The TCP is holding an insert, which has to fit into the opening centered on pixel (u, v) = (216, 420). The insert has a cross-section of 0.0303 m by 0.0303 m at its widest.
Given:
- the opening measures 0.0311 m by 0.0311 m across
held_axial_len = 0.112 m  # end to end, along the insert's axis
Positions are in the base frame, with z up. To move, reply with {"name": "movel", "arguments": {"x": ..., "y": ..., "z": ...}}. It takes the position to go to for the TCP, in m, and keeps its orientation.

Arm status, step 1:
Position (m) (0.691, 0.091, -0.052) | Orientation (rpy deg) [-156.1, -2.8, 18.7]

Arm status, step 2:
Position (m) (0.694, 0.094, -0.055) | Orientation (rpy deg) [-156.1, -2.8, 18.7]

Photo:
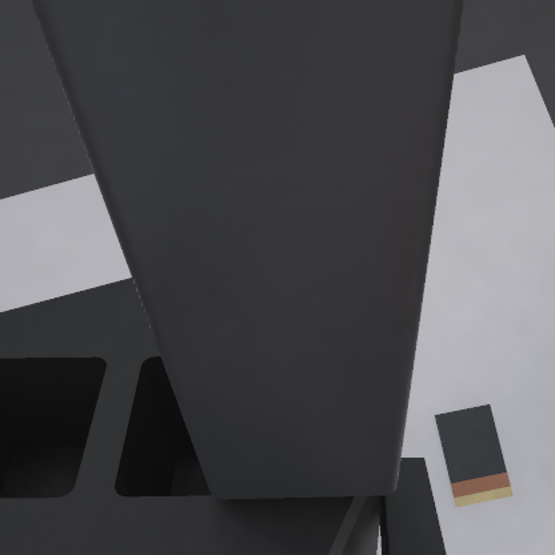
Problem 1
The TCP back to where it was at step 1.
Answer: {"name": "movel", "arguments": {"x": 0.691, "y": 0.091, "z": -0.052}}
